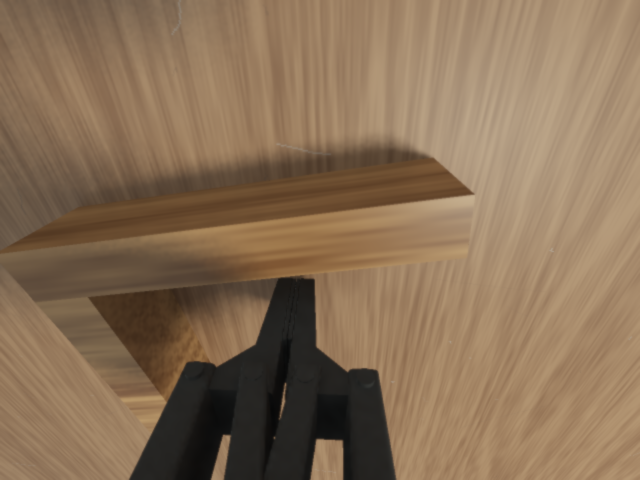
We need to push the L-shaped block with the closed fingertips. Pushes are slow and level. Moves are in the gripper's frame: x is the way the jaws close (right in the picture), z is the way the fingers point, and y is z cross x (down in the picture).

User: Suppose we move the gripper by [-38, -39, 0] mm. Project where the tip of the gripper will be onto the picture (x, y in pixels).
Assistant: [179, 208]

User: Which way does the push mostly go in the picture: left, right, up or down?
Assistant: left

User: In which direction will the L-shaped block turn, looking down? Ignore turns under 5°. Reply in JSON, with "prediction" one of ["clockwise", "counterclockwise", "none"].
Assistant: {"prediction": "counterclockwise"}

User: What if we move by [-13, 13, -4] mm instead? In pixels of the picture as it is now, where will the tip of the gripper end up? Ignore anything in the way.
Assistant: [264, 329]

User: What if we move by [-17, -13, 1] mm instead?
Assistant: [252, 271]

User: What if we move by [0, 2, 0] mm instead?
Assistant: [297, 304]

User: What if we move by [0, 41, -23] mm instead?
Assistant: [293, 414]

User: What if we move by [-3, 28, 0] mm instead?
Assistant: [290, 345]

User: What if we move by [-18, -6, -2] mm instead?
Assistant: [249, 290]
